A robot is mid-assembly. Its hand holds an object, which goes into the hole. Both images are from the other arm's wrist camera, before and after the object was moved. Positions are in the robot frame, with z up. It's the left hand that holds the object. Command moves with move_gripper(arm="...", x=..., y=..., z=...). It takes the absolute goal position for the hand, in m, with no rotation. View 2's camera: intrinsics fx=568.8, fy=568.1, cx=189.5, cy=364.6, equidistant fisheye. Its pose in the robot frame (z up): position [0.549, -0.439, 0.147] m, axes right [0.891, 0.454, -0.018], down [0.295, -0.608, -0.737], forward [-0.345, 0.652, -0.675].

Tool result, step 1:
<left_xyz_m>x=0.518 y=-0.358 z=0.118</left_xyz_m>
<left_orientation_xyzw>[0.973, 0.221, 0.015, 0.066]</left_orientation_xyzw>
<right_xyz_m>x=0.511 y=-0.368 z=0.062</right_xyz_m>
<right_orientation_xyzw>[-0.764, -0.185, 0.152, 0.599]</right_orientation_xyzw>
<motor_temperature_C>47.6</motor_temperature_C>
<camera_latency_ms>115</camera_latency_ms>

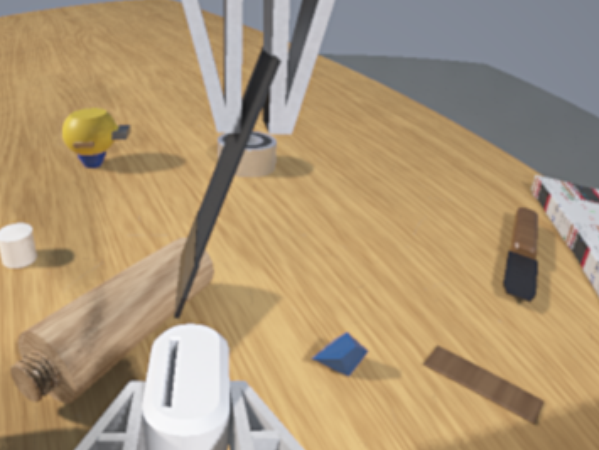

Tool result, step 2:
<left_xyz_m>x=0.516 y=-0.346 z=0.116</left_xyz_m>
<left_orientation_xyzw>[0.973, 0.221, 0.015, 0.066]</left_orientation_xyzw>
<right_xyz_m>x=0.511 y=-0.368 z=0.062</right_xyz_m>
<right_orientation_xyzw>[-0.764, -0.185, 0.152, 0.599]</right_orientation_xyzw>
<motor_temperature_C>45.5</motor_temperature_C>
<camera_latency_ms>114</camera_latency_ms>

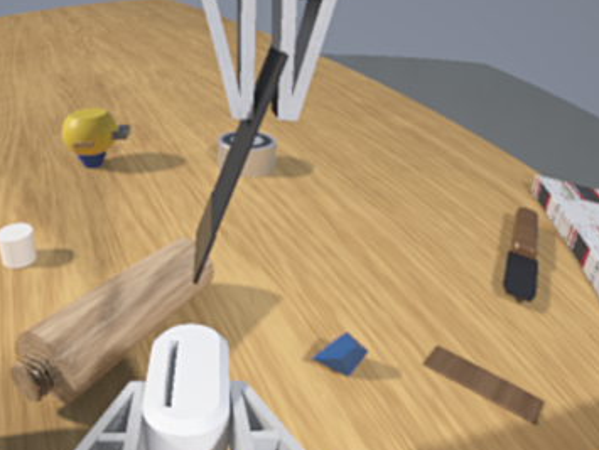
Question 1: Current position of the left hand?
x=0.516 y=-0.346 z=0.116
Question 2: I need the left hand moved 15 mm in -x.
move_gripper(arm="left", x=0.501, y=-0.346, z=0.116)
